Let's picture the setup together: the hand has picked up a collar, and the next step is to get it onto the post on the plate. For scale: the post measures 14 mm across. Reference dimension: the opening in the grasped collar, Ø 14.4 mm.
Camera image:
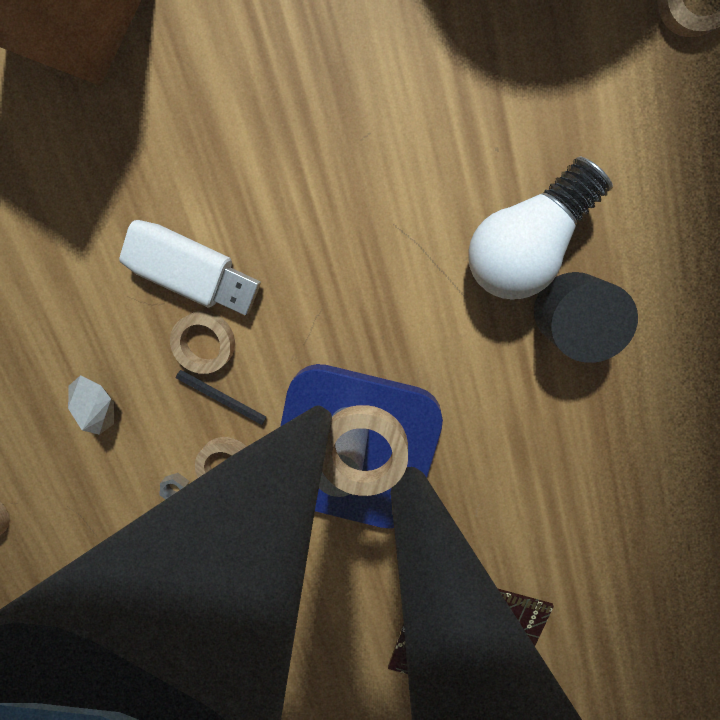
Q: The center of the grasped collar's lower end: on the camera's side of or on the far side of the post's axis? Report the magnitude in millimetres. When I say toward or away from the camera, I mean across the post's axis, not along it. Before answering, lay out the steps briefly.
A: Leading end at (364, 445), post at (337, 475)
Gap along the axis ≈ 15.3 mm
Pushed straight on, it lands at (368, 419)
Its miss has a component of 61.8 px towards the camera
Scale that way ≈ 3.17 px/mm
Offset = 61.8 / 3.17 = 19.5 mm
Answer: Camera's side, 19.5 mm
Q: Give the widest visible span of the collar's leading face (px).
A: 87 px
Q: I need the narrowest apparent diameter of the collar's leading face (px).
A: 78 px
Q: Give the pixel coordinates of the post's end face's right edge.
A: (360, 480)
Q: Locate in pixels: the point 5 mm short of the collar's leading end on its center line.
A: (362, 455)
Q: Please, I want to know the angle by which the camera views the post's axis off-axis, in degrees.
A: 32°
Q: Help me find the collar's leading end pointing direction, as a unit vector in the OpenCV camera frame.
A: [0.08, -0.28, 0.96]
